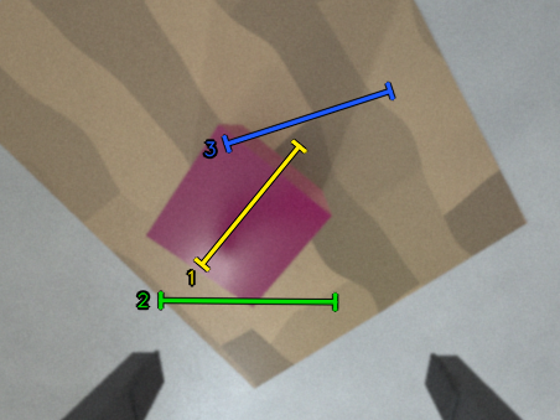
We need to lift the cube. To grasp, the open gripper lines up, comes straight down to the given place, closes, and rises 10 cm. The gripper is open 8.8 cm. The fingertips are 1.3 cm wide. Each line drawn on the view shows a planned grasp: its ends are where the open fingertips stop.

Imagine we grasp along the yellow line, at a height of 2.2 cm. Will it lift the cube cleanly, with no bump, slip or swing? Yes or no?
Yes
